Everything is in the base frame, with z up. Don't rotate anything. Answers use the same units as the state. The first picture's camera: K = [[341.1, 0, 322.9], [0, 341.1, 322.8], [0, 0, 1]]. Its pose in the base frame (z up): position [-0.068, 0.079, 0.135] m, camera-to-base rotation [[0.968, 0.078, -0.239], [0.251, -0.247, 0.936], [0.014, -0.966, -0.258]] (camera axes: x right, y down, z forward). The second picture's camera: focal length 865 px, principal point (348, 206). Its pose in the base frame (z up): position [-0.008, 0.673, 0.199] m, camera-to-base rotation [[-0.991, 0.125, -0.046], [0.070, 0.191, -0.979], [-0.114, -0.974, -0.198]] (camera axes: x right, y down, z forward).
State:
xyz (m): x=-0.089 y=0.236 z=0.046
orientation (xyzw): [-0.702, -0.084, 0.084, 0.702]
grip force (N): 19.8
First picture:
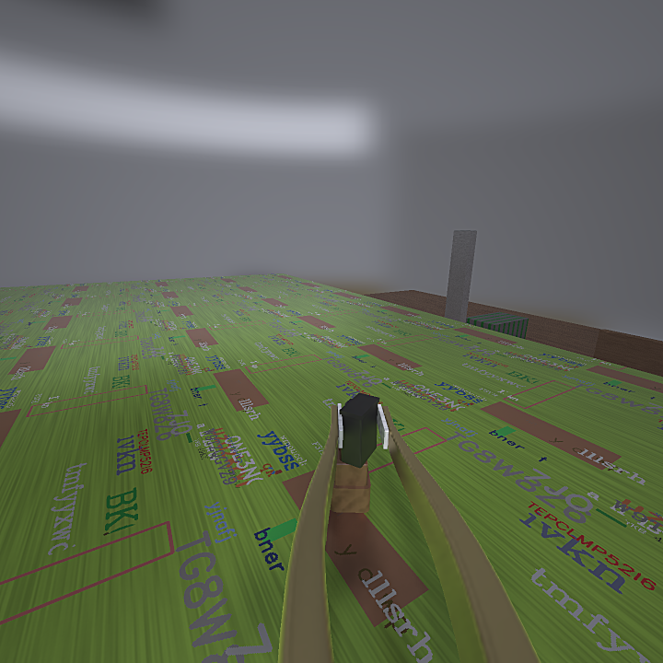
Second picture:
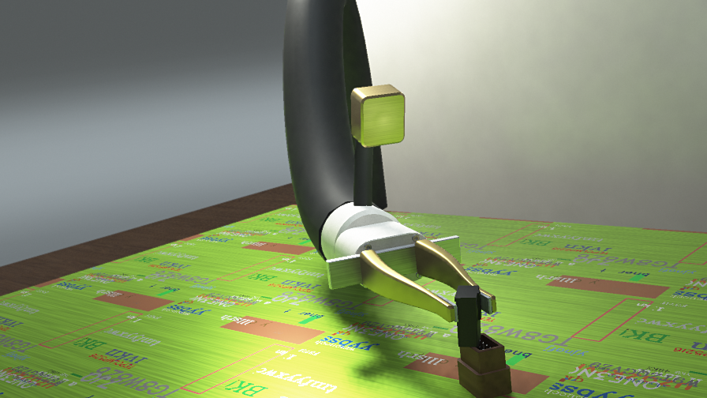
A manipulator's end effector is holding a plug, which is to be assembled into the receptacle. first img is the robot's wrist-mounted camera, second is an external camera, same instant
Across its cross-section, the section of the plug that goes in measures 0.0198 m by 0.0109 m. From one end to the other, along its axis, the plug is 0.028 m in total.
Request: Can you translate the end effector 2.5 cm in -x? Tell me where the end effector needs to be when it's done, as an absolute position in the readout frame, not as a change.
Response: x=-0.114 y=0.236 z=0.046
